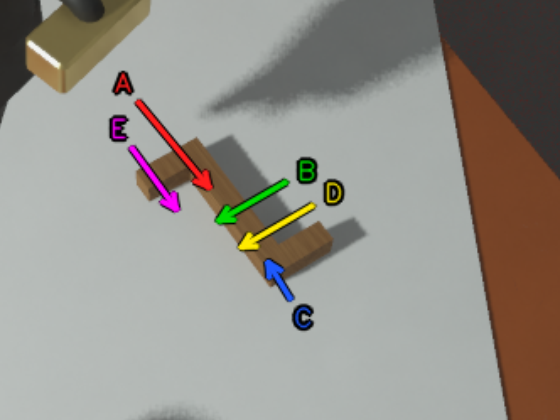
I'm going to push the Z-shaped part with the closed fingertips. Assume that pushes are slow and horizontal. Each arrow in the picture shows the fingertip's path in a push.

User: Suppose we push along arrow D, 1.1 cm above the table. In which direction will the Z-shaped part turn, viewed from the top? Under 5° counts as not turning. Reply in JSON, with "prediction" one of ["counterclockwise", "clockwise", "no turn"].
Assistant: {"prediction": "clockwise"}
